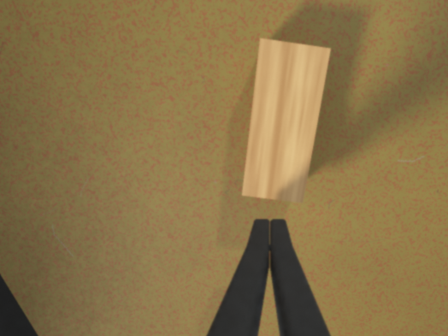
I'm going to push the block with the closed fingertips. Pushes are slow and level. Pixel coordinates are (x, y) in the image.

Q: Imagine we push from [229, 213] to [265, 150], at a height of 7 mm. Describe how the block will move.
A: It slides along with almost no turn.
